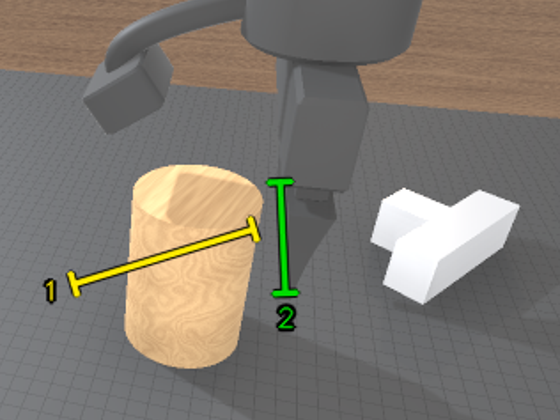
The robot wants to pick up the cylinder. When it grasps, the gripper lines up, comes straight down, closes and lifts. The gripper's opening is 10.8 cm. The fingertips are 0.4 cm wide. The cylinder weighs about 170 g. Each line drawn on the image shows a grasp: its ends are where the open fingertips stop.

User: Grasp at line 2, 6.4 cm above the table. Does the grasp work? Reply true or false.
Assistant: false
